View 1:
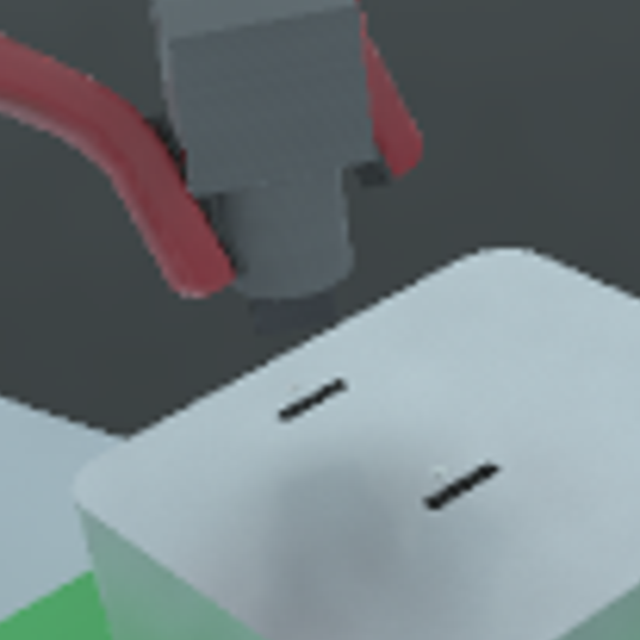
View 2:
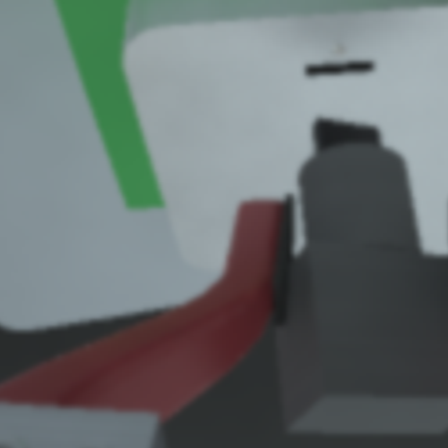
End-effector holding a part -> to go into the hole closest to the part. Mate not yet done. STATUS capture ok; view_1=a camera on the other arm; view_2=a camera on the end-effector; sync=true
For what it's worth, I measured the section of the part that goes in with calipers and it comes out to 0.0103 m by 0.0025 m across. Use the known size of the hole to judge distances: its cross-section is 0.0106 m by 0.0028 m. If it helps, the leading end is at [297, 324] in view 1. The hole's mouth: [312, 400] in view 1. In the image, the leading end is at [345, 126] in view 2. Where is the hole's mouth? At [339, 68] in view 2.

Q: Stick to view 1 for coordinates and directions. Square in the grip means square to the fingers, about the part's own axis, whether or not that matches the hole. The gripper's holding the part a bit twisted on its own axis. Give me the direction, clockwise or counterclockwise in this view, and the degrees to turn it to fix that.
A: Counterclockwise, 25°

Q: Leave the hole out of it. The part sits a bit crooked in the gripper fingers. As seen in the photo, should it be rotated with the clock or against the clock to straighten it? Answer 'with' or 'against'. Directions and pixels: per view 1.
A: against

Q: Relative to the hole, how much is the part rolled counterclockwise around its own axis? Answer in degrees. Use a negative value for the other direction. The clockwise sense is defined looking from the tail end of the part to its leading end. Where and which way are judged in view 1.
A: -25

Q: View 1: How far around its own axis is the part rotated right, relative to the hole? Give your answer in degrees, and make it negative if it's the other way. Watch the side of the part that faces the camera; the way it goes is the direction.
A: -25

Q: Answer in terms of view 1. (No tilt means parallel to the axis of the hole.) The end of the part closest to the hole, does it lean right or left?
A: It leans left.

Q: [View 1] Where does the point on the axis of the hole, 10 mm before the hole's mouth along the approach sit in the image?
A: [298, 333]

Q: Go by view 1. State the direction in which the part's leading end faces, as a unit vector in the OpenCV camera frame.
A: [0.09, 0.86, 0.50]

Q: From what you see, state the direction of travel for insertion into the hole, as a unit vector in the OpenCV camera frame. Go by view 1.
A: [0.15, 0.86, 0.49]

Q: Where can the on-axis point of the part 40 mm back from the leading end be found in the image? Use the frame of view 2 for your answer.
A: [383, 388]

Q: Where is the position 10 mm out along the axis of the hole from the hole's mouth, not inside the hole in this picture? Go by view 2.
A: [344, 120]

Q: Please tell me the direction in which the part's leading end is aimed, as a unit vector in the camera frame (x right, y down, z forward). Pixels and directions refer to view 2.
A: [-0.13, -0.80, 0.59]

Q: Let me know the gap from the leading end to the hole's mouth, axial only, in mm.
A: 11.2 mm

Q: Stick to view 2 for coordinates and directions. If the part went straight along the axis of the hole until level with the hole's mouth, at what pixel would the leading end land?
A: [340, 68]

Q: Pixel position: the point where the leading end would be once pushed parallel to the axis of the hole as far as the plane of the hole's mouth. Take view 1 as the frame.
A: [312, 399]
